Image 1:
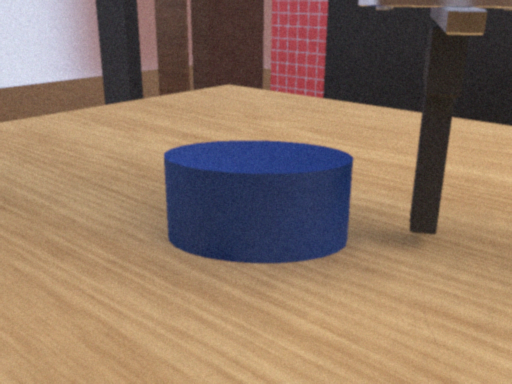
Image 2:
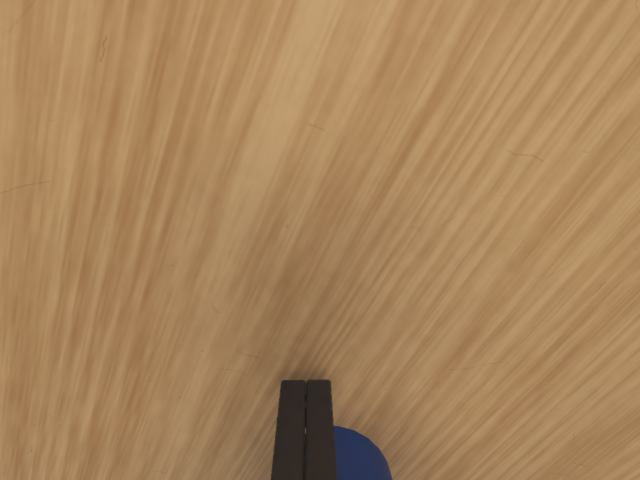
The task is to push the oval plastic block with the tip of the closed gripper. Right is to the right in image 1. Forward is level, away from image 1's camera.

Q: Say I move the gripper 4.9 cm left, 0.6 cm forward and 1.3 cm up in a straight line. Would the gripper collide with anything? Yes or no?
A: Yes
